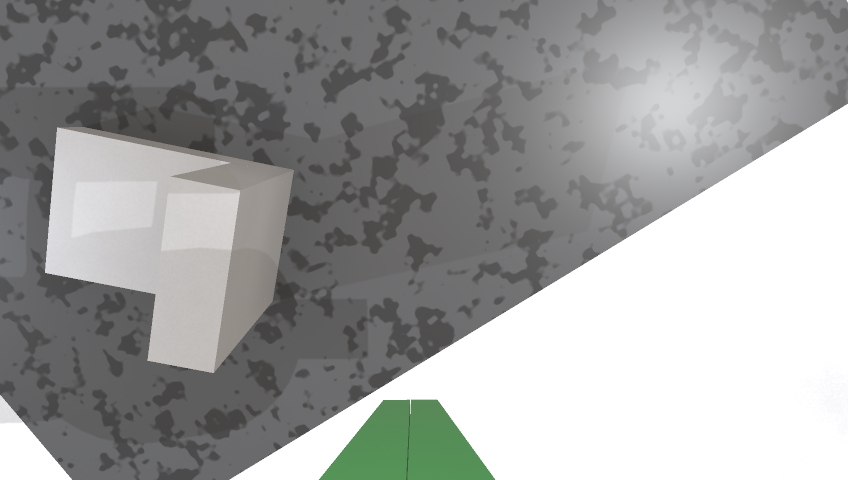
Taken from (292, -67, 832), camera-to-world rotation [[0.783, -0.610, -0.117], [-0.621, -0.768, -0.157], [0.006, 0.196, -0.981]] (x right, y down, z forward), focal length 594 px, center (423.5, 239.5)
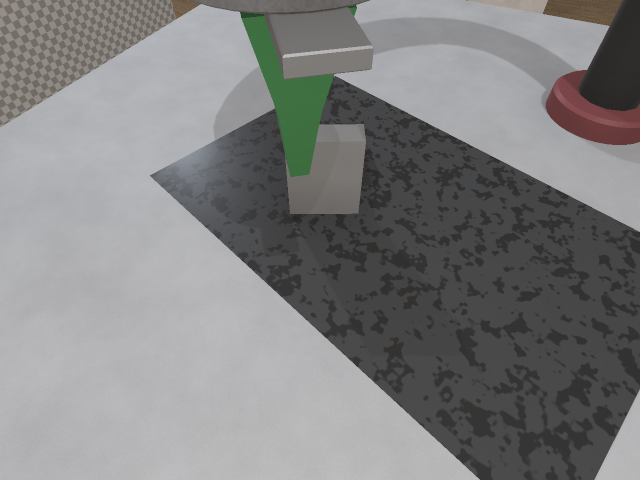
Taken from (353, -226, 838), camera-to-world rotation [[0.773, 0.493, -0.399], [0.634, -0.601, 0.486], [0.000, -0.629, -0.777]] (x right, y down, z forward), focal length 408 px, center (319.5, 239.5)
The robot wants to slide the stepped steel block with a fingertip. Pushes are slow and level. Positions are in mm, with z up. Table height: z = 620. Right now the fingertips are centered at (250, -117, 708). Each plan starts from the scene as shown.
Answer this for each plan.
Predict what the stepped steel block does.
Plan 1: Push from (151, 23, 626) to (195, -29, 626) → It slides along with almost no turn.
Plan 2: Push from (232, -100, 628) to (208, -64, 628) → It slides, and turns clockwise by about 20° (seen from above).
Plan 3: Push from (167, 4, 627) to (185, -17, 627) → It slides along with almost no turn.
